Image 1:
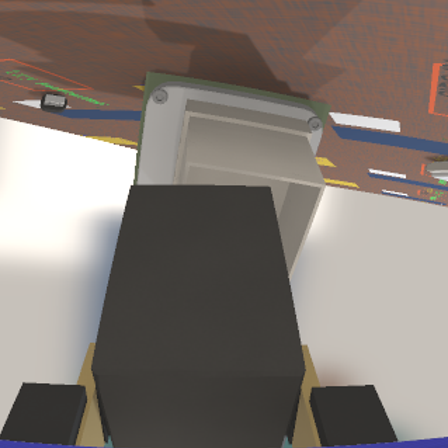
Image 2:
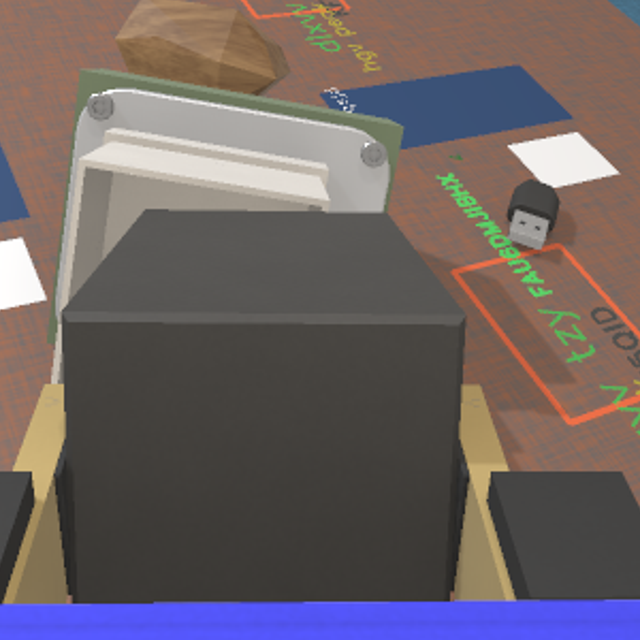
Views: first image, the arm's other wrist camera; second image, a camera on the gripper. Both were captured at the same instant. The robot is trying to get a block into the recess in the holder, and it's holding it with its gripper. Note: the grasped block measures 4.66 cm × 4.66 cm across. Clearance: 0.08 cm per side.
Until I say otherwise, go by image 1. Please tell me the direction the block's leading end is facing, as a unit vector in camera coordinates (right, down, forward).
[-0.03, -0.68, 0.74]
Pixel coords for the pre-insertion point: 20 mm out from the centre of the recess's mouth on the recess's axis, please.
[245, 264]
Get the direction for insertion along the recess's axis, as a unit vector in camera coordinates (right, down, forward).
[-0.03, -0.68, 0.74]
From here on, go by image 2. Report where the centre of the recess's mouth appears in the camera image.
[187, 301]
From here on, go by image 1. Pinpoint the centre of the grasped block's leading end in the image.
[199, 238]
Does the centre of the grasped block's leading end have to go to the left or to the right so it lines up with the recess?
right
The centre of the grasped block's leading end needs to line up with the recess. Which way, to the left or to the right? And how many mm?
right, 16.0 mm
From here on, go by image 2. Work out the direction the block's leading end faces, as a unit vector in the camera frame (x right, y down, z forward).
[-0.05, -0.21, 0.98]
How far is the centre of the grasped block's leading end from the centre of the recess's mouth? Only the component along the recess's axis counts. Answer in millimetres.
9.2 mm
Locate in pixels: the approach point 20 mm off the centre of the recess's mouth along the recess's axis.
[178, 327]
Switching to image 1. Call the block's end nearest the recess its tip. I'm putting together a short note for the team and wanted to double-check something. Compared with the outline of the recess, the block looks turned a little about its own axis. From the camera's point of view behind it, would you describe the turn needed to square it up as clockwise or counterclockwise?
Clockwise
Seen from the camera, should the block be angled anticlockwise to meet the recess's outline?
No
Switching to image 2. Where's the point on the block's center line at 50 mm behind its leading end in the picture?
[264, 418]
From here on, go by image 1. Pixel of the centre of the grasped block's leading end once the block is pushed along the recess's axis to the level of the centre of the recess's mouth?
[199, 224]
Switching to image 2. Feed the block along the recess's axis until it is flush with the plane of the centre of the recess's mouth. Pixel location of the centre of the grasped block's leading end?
[265, 313]
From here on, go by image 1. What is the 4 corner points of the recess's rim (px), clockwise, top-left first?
[189, 165], [321, 187], [285, 284], [171, 269]
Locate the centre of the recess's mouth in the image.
[242, 230]
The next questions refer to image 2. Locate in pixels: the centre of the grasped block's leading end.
[265, 325]
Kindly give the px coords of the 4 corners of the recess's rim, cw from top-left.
[85, 166], [322, 206], [282, 426], [56, 392]
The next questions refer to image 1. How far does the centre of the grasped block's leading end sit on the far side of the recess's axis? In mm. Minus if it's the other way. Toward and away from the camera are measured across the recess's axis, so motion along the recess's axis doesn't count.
-3.8
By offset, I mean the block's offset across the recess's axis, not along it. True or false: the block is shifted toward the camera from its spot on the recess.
True
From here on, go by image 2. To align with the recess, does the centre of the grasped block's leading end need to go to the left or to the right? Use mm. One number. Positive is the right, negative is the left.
-16.1
